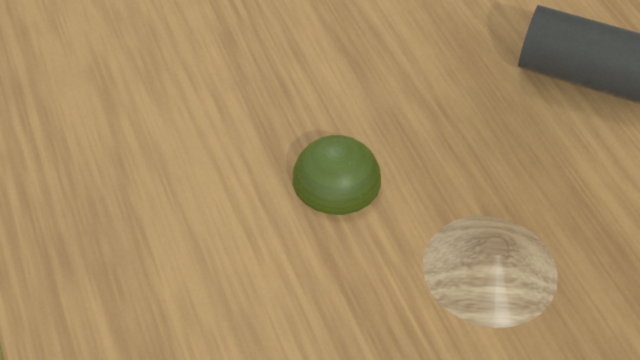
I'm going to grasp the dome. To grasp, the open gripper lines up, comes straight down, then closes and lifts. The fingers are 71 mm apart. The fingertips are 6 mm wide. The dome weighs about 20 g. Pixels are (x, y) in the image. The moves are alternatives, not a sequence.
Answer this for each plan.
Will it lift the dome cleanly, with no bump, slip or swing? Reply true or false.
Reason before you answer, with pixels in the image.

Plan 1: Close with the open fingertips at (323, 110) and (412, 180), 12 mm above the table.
Way in: clear.
The fingers overlap it by 3 mm from their tips.
They only catch its edge, so the first finger pushes it aside.
Answer: false

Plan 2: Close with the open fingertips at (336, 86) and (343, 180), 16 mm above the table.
Way in: a finger hits the dome at (342, 177).
Answer: false
